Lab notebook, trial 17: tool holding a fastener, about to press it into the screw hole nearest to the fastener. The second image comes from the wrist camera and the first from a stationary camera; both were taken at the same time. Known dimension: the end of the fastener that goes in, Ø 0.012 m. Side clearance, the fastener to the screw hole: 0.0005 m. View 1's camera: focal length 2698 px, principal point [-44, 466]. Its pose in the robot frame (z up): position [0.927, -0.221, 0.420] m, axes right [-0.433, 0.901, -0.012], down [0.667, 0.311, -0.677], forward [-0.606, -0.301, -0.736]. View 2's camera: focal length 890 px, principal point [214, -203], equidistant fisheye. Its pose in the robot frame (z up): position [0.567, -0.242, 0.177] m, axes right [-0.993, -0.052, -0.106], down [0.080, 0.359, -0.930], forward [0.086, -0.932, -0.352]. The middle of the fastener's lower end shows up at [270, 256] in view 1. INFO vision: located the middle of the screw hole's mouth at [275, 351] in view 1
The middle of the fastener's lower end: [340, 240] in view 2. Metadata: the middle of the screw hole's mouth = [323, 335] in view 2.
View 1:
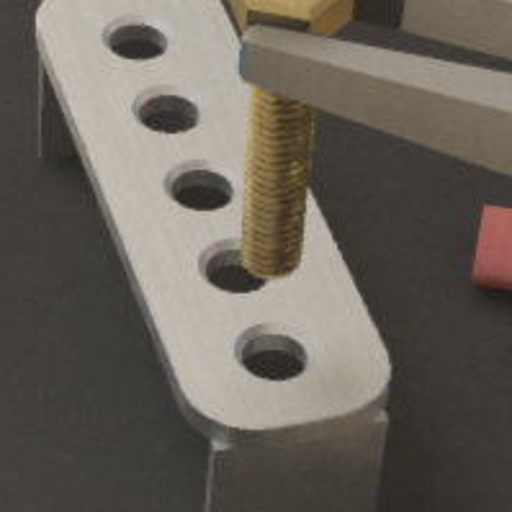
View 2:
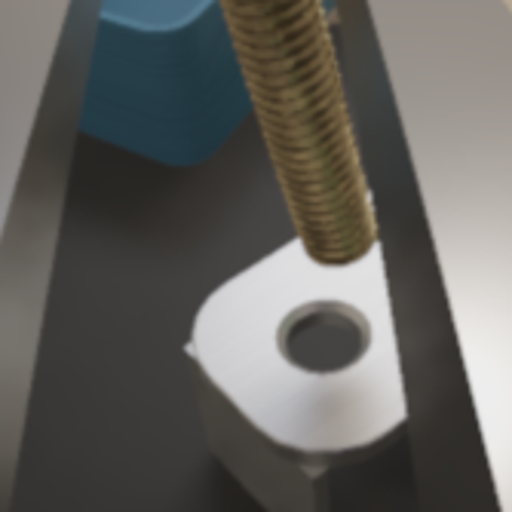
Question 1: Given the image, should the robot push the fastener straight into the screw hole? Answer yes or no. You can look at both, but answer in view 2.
No. Tilt the fastener's rear end 9° to the right, pivoting on its tip. Shift the fastener 3 mm to the left and 4 mm toward the viewer. Then guide it straight in.

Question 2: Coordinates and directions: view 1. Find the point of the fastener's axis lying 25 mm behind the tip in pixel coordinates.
[277, 171]

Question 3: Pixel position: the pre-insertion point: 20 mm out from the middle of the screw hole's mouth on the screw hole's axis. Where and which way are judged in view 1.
[283, 276]

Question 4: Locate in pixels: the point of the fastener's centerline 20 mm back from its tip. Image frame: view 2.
[315, 155]

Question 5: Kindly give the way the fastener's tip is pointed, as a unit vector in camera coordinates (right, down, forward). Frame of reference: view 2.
[0.26, 0.90, 0.36]

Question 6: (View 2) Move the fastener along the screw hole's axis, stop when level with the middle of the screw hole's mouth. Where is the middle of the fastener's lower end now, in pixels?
[341, 316]

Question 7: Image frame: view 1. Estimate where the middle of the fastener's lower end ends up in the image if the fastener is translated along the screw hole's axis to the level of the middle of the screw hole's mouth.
[263, 335]

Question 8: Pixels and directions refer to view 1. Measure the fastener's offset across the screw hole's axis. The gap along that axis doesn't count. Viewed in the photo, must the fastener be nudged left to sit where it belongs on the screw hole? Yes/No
No

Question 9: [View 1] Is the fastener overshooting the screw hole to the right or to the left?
left

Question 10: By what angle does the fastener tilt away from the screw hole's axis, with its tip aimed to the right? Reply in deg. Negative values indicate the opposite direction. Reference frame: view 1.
1
